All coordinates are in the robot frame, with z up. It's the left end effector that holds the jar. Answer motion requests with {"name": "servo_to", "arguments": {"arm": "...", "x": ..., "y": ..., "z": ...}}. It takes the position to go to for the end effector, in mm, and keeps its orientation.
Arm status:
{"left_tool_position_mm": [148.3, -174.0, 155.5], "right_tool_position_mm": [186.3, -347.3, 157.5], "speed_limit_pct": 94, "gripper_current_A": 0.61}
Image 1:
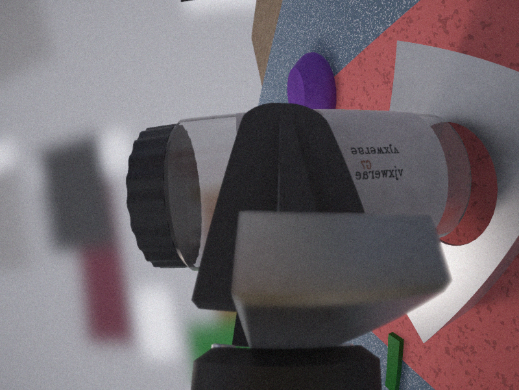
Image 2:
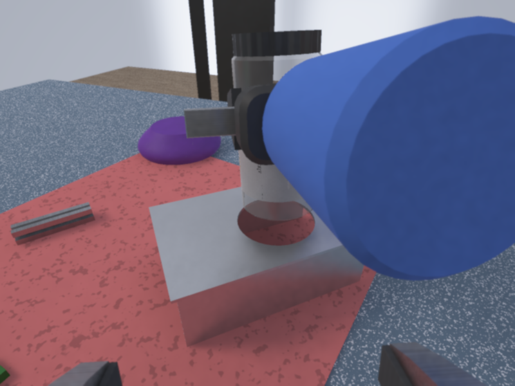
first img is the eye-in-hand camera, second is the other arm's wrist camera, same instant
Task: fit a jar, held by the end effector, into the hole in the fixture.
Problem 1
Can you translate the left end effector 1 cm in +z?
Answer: {"name": "servo_to", "arguments": {"arm": "left", "x": 148.3, "y": -174.0, "z": 165.5}}
